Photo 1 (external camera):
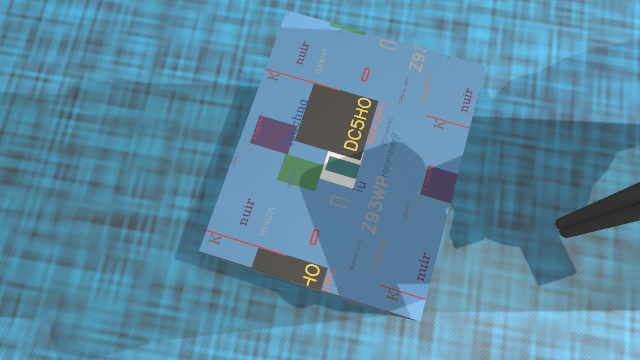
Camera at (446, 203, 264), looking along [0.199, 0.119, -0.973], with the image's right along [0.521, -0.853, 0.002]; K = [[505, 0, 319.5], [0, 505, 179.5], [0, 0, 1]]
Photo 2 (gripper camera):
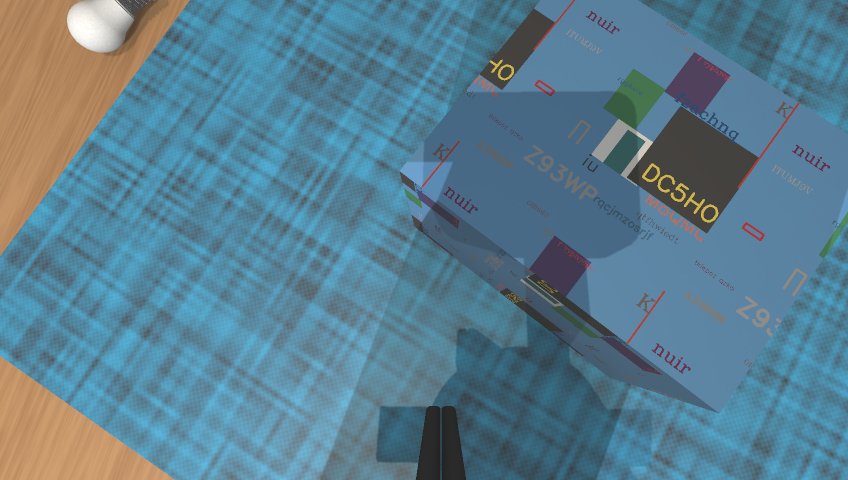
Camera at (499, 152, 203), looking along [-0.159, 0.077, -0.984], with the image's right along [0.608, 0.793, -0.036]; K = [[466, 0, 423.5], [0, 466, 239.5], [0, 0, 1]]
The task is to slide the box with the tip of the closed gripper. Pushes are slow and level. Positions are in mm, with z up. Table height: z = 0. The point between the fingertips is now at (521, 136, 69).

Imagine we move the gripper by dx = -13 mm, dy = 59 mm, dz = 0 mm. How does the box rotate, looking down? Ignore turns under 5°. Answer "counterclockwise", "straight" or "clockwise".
straight

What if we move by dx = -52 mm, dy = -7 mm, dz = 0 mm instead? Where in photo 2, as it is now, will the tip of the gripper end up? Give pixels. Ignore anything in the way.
(311, 286)

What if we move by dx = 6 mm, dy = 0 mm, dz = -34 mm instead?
(451, 416)

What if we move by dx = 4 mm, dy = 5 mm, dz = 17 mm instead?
(465, 440)

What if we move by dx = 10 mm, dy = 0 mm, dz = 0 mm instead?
(464, 456)

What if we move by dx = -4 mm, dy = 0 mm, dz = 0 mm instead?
(431, 410)

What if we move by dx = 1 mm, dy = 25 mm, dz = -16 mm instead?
(508, 364)
